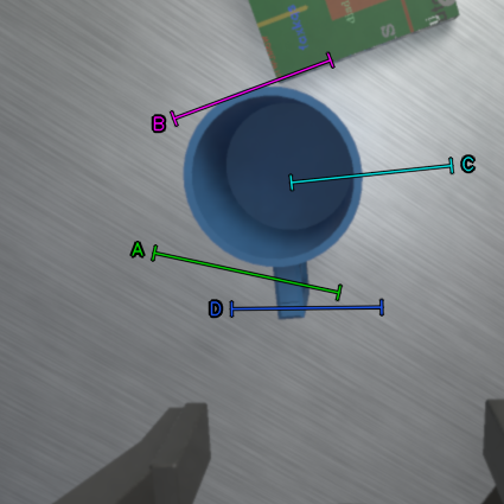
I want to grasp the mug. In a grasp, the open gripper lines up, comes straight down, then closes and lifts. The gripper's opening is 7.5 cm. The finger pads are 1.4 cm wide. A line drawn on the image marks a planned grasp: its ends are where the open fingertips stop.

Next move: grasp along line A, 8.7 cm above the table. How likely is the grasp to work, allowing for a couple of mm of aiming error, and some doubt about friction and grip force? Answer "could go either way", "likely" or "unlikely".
unlikely
